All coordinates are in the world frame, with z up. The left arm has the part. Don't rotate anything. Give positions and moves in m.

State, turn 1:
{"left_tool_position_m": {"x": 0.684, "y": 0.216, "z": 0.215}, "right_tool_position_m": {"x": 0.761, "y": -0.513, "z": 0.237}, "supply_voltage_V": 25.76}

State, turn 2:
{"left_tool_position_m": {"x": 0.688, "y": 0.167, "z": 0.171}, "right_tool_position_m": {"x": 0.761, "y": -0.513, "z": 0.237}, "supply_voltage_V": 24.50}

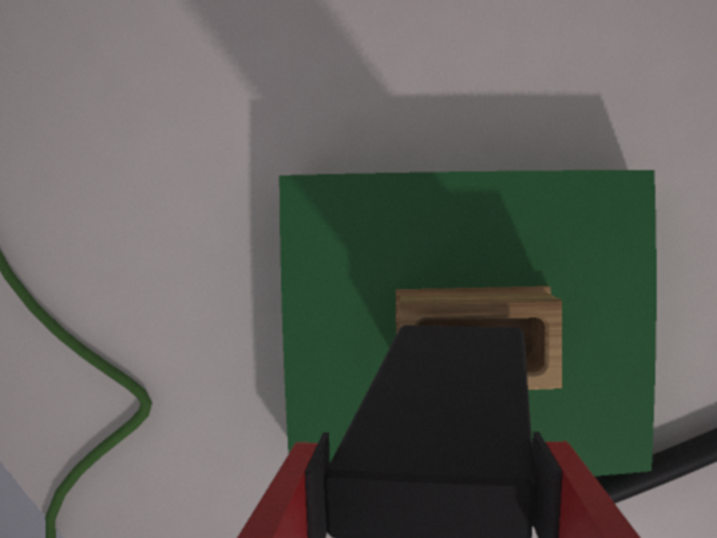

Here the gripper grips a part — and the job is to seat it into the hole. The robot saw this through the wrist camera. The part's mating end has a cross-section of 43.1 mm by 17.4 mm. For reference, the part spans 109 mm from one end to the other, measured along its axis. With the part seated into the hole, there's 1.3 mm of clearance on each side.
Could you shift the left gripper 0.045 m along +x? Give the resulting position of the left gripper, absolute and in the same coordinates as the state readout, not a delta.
{"x": 0.733, "y": 0.167, "z": 0.171}
